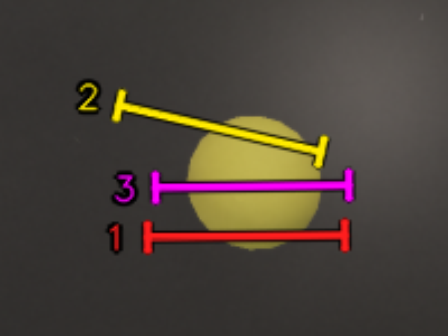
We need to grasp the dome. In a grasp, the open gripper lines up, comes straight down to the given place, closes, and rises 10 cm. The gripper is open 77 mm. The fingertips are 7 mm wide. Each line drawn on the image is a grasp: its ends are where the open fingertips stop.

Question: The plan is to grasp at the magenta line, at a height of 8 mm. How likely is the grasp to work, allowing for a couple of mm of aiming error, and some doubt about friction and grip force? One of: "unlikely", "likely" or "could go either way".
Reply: likely
